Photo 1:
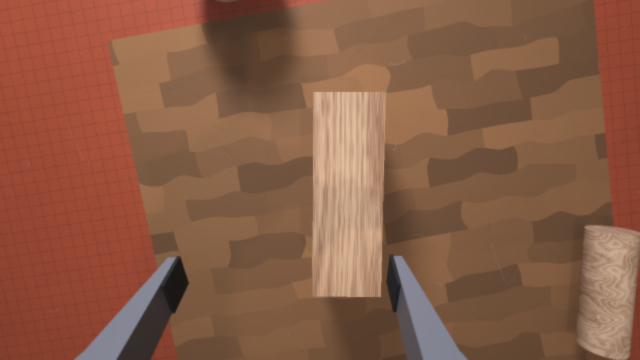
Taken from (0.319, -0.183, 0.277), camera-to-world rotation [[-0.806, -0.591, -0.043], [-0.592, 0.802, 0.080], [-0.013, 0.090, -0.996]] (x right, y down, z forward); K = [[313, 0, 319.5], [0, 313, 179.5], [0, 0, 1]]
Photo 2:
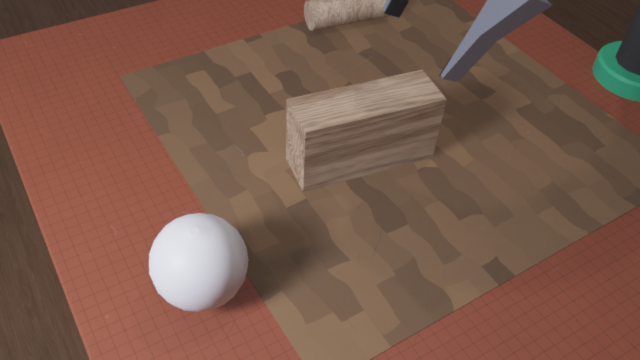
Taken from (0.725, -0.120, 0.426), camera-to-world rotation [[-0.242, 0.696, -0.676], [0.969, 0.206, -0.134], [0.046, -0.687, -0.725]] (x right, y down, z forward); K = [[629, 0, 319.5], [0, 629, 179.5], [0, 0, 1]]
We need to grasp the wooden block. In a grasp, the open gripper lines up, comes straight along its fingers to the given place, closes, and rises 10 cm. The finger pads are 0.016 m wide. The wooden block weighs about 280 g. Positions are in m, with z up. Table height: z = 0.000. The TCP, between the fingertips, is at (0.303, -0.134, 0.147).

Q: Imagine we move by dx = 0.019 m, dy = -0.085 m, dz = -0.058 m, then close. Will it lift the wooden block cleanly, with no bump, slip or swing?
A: No
